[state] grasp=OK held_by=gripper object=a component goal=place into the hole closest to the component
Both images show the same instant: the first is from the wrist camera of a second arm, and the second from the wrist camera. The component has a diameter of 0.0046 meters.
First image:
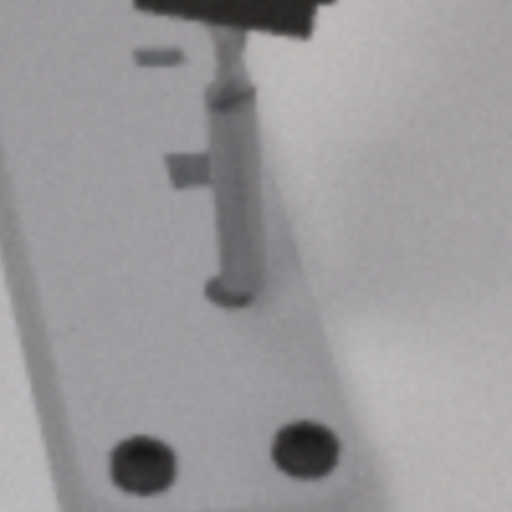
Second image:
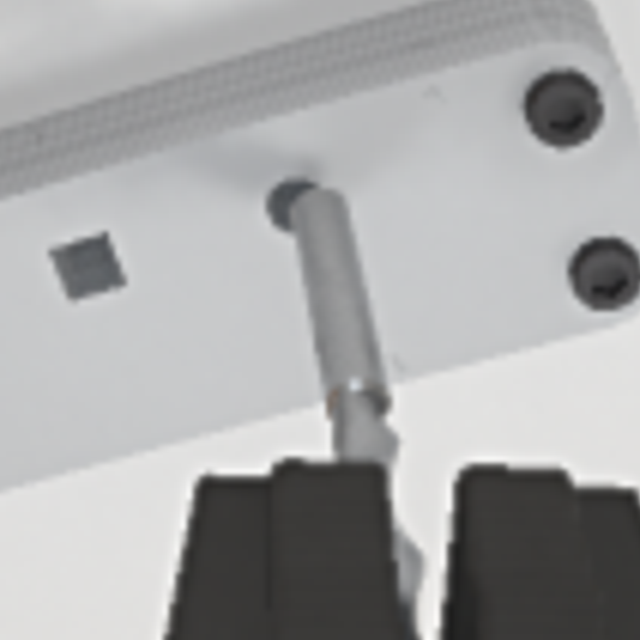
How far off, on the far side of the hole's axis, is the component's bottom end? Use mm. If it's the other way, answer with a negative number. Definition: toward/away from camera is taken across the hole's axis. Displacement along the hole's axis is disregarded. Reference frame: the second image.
-1.3
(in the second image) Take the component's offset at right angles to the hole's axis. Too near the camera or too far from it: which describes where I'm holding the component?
Too near the camera.
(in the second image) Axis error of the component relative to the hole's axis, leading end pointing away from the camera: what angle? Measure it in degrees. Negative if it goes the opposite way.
-7.4
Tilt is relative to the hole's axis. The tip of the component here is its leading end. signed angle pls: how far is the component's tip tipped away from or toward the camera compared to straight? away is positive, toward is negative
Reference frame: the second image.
-7.4°
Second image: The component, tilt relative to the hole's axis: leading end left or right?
left
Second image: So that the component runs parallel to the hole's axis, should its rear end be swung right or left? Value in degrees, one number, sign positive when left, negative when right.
4.6
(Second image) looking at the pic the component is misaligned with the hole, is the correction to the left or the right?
to the left
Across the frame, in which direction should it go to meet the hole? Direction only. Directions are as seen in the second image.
left
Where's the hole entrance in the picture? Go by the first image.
[229, 291]
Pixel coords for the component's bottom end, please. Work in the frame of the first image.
[244, 280]
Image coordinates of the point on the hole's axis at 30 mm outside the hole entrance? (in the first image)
[255, 44]
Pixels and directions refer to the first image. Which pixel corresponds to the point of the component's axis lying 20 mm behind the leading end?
[232, 128]
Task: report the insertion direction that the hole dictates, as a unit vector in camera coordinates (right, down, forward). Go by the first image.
[-0.10, 0.64, 0.76]
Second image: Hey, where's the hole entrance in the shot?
[296, 206]
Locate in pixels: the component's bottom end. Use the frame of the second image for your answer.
[319, 209]
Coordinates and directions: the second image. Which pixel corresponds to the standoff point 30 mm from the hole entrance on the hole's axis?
[305, 408]
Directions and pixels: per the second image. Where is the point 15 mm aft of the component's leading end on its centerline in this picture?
[342, 325]
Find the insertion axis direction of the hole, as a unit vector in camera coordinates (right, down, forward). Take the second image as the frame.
[0.02, -0.62, 0.79]
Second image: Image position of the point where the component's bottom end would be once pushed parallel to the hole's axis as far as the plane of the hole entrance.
[318, 191]
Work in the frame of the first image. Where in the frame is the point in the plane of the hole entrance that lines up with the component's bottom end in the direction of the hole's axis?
[241, 305]
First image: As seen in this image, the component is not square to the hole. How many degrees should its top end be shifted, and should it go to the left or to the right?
7.2 degrees, to the right
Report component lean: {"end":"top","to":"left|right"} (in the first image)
{"end":"top","to":"left"}
